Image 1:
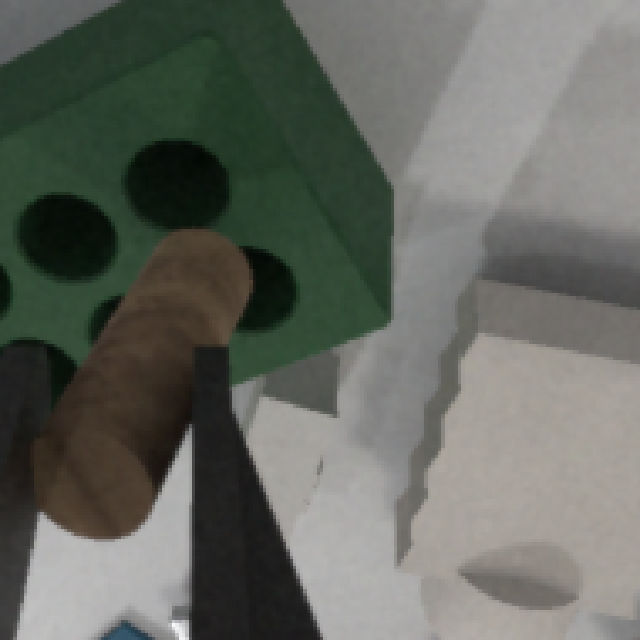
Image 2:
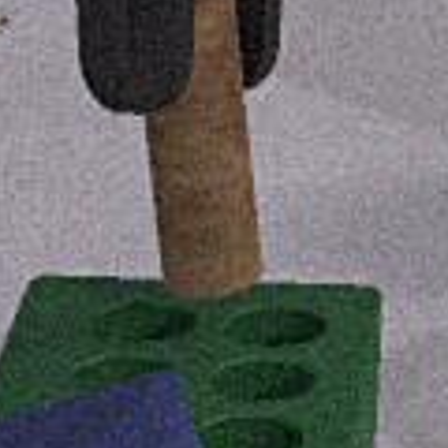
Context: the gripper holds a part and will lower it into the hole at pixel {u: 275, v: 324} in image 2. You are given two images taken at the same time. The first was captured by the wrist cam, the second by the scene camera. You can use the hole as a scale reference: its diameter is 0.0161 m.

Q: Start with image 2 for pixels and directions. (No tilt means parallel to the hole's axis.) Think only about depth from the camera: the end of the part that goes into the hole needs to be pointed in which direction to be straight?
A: Toward the camera
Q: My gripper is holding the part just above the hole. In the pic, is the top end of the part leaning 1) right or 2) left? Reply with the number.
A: 2
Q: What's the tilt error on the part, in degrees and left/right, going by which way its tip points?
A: 8° right
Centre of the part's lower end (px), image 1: (200, 275)
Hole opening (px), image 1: (245, 290)
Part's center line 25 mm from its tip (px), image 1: (152, 365)
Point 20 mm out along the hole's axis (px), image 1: (230, 368)
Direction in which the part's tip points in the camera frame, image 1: [0.26, -0.40, 0.88]
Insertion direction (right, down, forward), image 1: [0.14, -0.48, 0.87]
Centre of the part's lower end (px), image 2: (213, 275)
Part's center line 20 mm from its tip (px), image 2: (200, 164)
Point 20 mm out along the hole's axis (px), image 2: (280, 211)
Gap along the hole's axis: 9 mm
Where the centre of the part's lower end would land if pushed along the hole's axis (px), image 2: (211, 325)
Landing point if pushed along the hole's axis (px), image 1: (208, 244)
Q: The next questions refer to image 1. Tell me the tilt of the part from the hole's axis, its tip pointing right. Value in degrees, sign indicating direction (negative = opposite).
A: 7
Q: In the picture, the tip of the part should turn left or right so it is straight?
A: left
